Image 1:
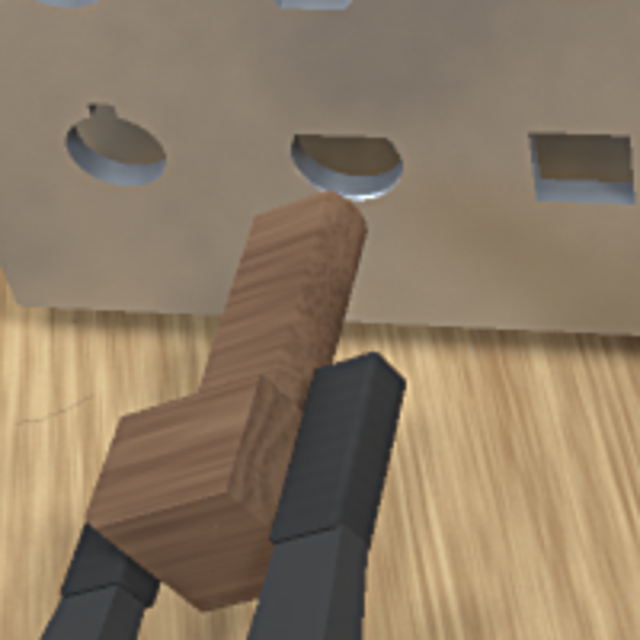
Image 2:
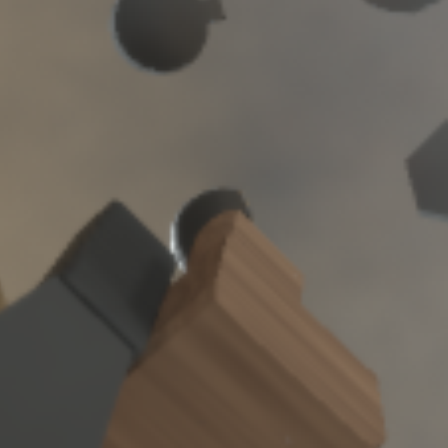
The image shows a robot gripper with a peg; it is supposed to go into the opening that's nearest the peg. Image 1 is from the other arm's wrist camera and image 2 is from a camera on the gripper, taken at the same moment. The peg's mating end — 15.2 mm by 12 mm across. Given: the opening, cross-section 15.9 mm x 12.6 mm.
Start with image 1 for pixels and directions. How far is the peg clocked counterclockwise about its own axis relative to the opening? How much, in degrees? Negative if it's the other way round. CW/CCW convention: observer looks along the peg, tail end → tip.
28
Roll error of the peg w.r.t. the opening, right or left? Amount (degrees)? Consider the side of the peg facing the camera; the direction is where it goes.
left, 28 deg
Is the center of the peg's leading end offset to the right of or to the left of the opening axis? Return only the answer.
left
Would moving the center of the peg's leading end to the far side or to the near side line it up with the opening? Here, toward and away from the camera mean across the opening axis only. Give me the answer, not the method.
far side
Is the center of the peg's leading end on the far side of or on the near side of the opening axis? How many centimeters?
near side, 0.42 cm
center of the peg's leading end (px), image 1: [311, 222]
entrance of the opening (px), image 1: [345, 160]
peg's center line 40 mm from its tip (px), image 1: [233, 487]
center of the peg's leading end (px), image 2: [247, 262]
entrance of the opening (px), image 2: [224, 240]
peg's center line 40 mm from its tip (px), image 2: [223, 398]
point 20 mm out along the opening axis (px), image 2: [212, 287]
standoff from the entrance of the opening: 1.55 cm
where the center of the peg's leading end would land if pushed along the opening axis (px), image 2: [253, 228]
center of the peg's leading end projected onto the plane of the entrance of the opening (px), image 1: [336, 137]
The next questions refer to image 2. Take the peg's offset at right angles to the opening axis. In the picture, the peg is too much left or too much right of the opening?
Too much right
